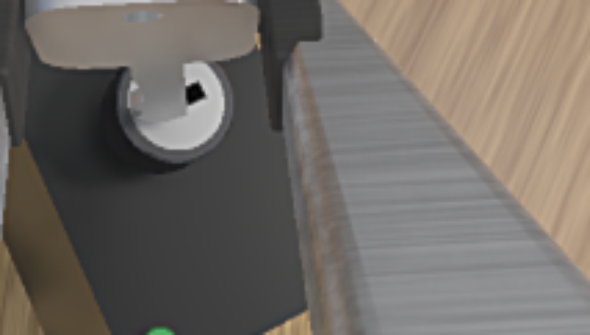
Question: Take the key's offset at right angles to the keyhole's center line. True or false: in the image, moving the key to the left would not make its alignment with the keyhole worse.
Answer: False
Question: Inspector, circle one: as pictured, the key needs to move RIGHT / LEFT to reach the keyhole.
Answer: Right
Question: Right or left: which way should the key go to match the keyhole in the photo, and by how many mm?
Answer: Right, 3 mm
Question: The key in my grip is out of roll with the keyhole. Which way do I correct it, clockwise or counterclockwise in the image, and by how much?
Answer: Counterclockwise, by 23°.
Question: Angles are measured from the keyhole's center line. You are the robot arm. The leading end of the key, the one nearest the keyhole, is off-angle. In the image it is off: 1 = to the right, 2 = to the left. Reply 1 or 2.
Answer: 1
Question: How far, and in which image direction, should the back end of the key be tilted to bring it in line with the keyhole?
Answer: 15° to the right
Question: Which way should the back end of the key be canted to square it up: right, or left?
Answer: It should be canted right.
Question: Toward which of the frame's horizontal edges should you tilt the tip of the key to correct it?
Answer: Toward the top edge
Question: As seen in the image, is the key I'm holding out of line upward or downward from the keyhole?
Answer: downward
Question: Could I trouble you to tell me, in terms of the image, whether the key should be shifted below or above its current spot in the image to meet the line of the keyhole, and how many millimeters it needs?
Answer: Above, 2 mm
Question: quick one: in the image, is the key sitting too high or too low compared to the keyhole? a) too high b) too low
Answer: b
